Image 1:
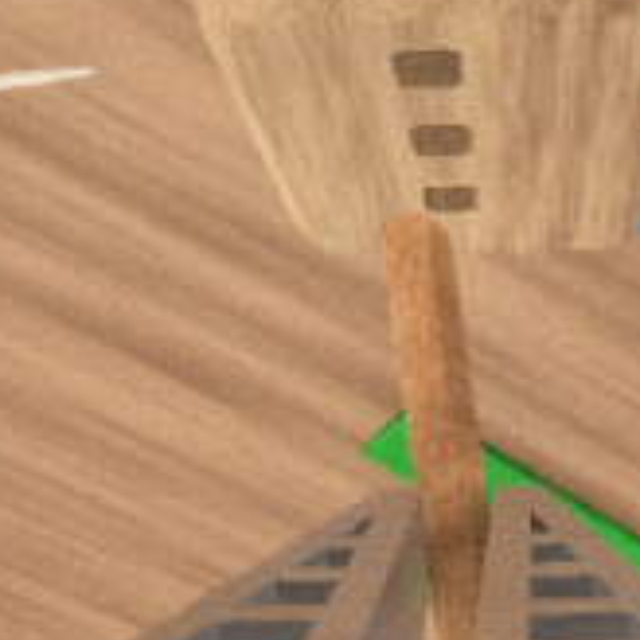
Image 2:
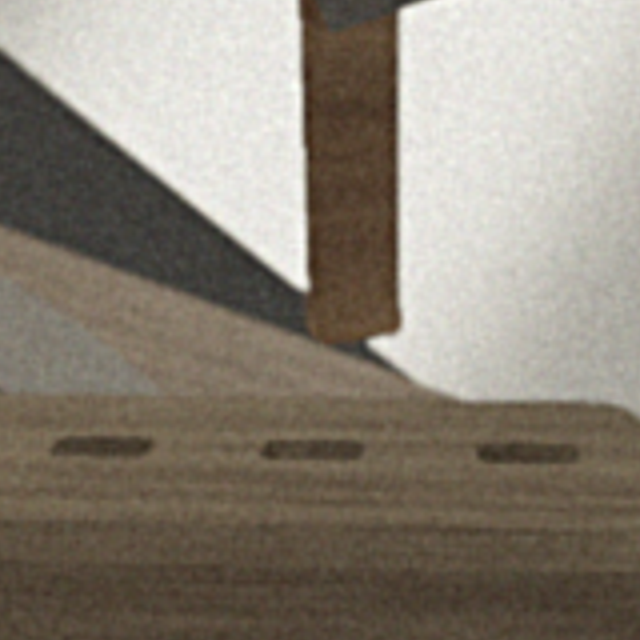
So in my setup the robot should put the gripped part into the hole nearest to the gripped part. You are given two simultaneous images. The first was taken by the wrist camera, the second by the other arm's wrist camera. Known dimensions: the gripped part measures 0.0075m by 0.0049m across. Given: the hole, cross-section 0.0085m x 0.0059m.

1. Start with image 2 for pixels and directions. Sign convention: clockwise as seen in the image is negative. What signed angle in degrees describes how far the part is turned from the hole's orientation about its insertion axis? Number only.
16
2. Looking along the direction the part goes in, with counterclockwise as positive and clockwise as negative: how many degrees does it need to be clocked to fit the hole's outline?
-16°
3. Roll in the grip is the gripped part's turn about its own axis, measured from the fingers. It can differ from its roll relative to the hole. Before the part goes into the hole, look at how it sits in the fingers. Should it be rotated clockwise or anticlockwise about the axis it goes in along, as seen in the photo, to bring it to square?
It should be rotated clockwise.
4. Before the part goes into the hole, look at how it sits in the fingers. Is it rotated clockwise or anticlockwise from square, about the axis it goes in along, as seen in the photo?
It's rotated anticlockwise from square.
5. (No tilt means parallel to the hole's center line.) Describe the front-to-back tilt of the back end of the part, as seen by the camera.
Leaning toward the camera
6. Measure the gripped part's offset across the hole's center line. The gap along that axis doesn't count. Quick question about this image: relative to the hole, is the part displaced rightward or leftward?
It's displaced rightward.
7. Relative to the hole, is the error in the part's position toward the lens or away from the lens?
Away from the lens
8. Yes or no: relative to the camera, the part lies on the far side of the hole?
Yes
